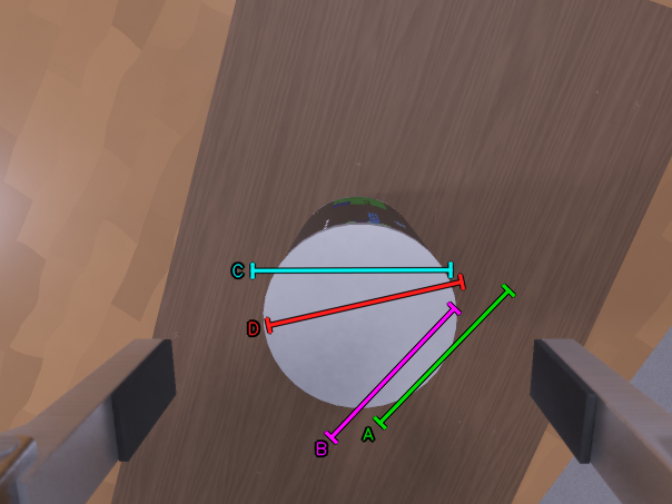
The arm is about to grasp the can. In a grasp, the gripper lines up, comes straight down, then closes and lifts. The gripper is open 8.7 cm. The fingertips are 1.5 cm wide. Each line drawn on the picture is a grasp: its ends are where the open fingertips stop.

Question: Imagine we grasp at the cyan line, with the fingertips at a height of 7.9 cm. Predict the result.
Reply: It's held firmly, and lifts cleanly.
